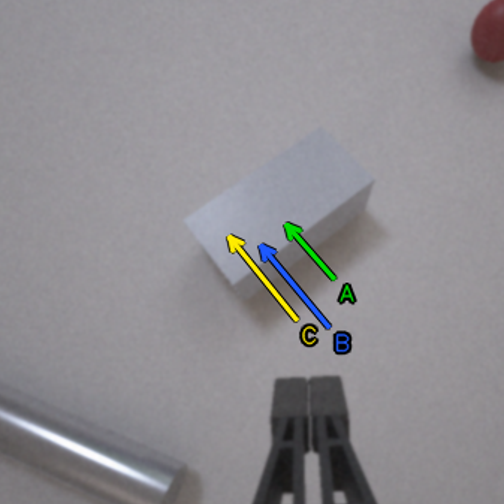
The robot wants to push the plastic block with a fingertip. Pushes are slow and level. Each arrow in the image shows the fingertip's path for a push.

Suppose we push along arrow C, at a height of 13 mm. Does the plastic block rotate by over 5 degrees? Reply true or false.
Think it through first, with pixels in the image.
The push goes from (296, 319) to (230, 237).
In the image, it goes mostly up.
The center of mass is at (282, 214).
The push's line passes left of the center of mass.
Pushing up, left of the center of mass, turns it clockwise.
Answer: true
